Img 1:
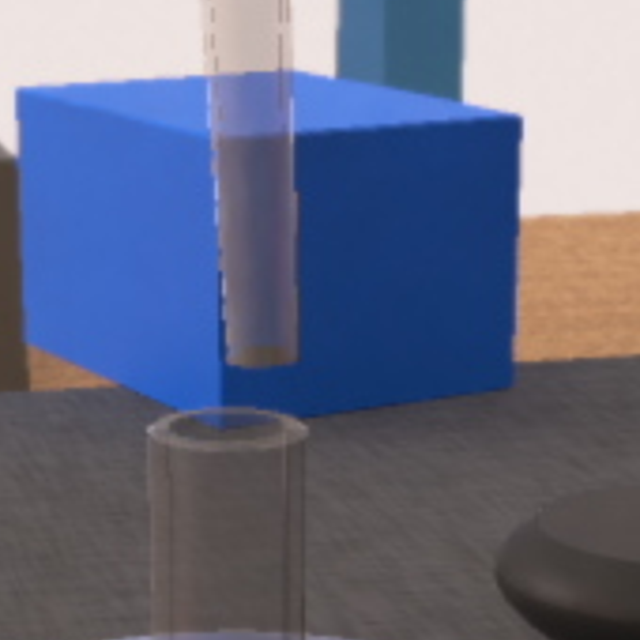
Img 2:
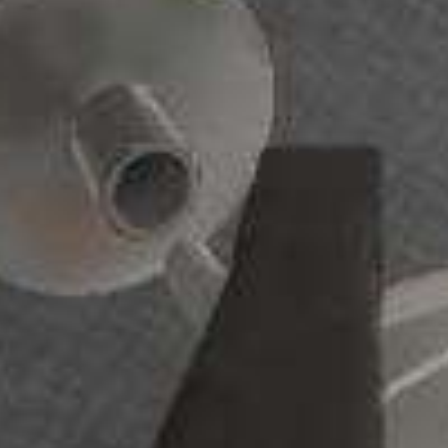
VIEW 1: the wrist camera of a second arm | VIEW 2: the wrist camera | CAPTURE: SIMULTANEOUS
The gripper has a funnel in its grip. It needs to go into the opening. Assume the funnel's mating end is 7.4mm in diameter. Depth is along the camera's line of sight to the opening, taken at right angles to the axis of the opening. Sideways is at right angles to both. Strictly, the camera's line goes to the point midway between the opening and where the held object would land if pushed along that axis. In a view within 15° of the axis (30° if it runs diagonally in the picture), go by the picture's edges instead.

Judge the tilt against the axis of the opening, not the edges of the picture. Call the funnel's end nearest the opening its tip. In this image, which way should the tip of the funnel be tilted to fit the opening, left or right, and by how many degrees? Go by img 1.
Left, 3 degrees
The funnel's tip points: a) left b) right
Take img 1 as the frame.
b
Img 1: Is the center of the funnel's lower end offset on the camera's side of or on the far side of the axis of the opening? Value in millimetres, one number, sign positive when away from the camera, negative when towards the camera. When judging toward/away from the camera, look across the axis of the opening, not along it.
9
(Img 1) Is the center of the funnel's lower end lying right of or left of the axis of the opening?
right
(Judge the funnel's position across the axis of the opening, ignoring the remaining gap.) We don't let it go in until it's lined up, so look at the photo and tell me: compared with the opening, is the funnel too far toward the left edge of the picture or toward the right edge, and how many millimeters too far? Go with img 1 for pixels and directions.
Toward the right edge, 3 mm
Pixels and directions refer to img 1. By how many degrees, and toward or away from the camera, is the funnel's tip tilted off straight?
2 degrees, toward the camera.
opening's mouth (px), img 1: (227, 426)
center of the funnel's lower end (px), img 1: (263, 359)
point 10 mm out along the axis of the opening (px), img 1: (226, 303)
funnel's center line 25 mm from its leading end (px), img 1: (247, 51)
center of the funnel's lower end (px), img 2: (185, 263)
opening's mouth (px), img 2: (152, 190)
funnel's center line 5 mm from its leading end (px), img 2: (198, 280)
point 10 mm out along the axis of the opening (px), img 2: (172, 222)
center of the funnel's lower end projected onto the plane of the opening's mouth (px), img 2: (178, 251)
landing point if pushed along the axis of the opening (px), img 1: (263, 400)
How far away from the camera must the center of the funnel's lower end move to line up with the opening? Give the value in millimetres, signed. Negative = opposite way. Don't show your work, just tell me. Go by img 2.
-9
